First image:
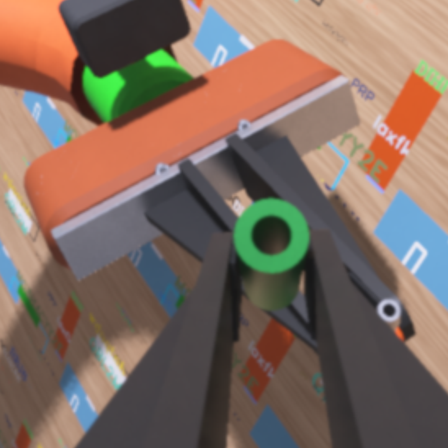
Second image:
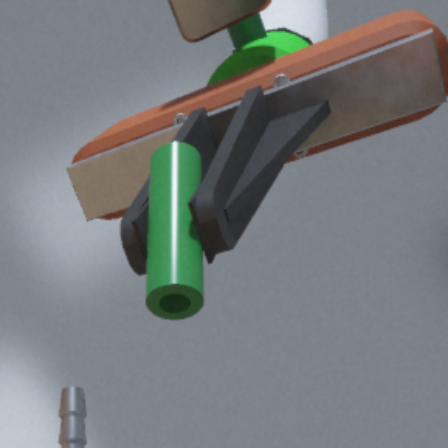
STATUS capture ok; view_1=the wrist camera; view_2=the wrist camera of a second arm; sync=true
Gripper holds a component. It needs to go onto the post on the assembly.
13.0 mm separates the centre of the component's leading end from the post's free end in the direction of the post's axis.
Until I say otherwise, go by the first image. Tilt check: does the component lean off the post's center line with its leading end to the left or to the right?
Left
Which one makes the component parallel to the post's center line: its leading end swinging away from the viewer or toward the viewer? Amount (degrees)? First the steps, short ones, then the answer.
If it were straight, the component would be seen about 20° from end-on
It's seen about 10° from end-on
Its tail end leans 20 - 10 = 10° toward the viewer, so its leading end points away from the viewer
Answer: Toward, 10 degrees
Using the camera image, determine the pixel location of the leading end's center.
(271, 281)
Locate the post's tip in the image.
(389, 310)
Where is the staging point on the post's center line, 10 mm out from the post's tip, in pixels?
(394, 295)
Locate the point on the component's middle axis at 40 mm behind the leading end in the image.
(271, 236)
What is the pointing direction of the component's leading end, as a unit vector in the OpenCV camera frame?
[0.04, 0.39, 0.92]
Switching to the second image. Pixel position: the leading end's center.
(174, 303)
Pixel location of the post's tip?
(72, 390)
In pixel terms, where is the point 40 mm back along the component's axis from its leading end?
(175, 166)
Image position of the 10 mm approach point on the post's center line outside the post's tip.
(72, 348)
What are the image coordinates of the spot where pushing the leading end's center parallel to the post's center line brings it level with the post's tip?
(178, 361)
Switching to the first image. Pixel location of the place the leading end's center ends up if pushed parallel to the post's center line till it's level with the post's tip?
(272, 301)
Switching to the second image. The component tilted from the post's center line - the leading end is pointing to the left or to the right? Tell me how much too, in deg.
Left, 4 degrees
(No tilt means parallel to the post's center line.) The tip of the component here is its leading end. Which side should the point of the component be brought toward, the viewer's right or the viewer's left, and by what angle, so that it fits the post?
The viewer's right, 4°
